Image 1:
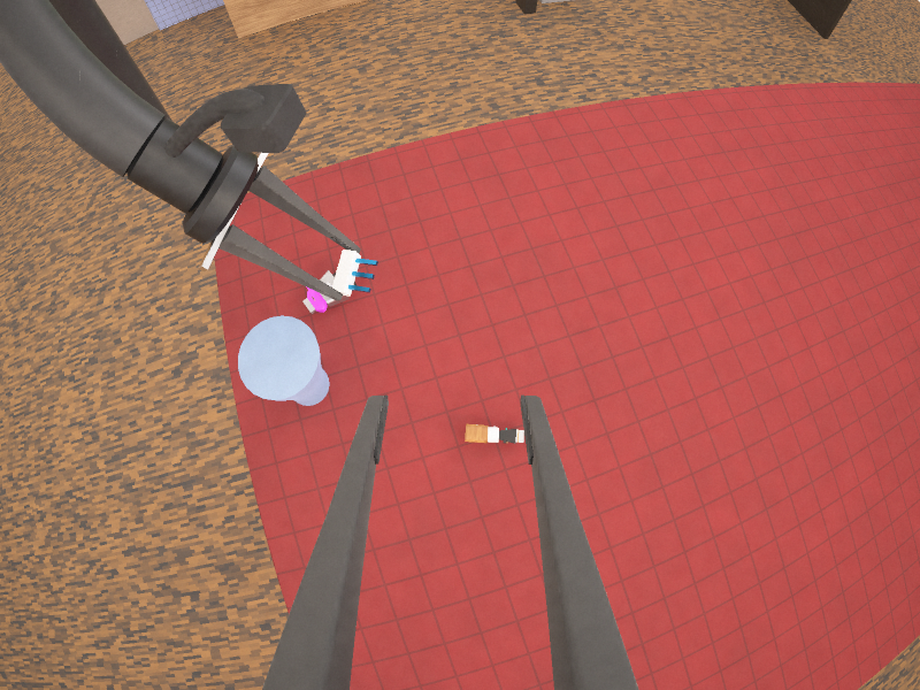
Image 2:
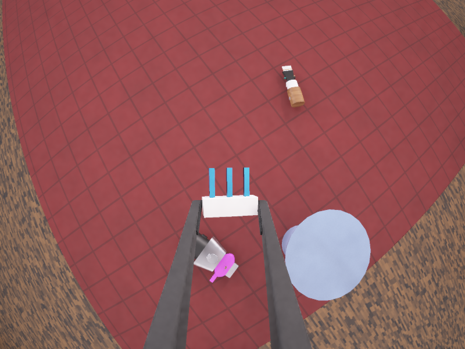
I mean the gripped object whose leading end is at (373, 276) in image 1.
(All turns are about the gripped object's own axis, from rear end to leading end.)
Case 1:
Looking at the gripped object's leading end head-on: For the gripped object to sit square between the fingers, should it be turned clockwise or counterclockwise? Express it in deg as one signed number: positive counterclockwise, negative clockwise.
-11
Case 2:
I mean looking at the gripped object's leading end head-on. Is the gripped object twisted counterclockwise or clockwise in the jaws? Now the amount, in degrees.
11° counterclockwise
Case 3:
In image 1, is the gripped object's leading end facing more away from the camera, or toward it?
Toward
